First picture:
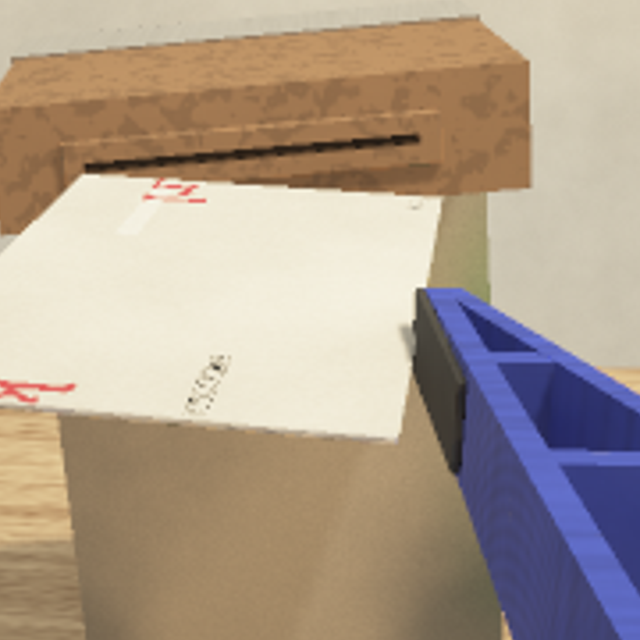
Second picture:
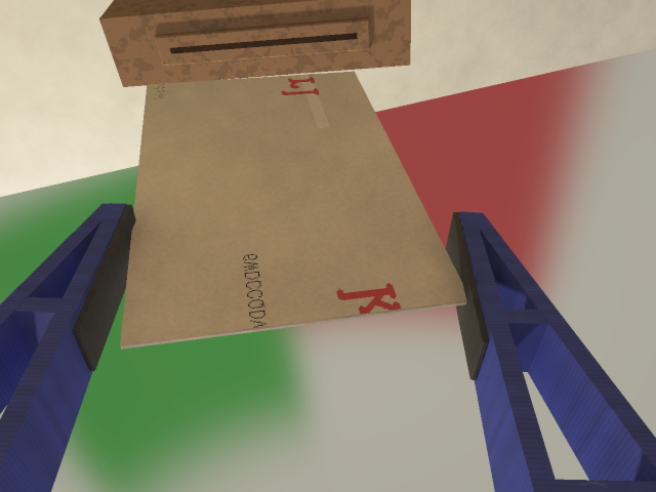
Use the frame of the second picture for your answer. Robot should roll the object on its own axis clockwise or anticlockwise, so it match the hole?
anticlockwise

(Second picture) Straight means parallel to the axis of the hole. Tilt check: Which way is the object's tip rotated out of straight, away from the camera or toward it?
The tip is rotated 4.5° away from the camera.

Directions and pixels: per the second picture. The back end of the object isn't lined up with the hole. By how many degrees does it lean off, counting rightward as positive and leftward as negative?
+10.5°

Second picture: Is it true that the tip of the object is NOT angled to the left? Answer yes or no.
no
